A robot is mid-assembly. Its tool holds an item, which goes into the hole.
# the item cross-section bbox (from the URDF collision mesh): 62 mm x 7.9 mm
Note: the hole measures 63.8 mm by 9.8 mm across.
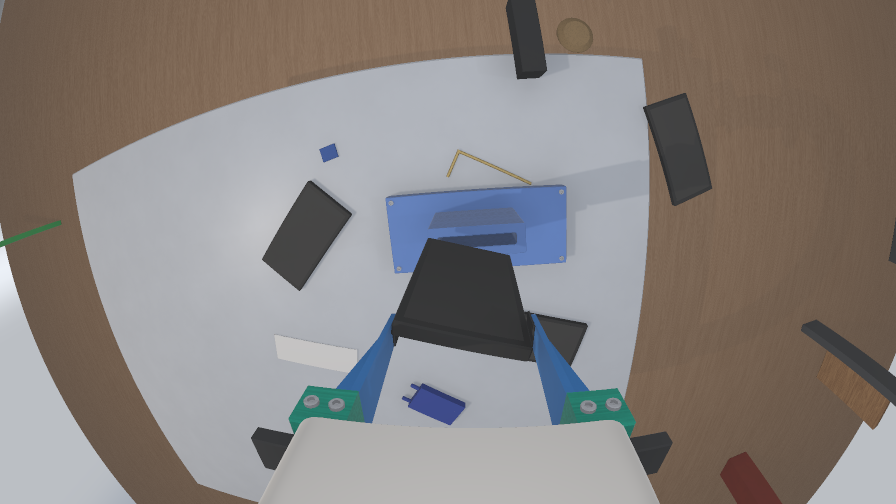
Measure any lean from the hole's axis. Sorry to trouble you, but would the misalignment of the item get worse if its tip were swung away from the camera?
No

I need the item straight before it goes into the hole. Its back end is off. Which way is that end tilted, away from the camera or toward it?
Away from the camera.

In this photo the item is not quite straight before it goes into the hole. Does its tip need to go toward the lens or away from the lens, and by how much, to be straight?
Away from the lens, 3°

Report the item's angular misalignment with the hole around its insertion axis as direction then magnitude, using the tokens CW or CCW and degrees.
CW 16

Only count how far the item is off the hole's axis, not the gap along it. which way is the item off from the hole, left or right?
left

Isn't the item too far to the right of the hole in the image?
No

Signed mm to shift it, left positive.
-7.5 mm

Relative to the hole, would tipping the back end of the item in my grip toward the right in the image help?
Yes

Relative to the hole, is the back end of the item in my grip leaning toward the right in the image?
No

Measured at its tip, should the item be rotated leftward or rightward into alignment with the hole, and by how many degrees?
Leftward, 2°

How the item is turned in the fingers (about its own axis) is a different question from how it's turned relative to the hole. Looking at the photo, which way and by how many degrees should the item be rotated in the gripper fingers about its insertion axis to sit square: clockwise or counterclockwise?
counterclockwise, 12°

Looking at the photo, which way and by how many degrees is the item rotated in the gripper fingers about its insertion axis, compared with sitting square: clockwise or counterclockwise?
clockwise, 12°

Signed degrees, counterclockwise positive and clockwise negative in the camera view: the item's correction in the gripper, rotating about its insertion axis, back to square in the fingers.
12°
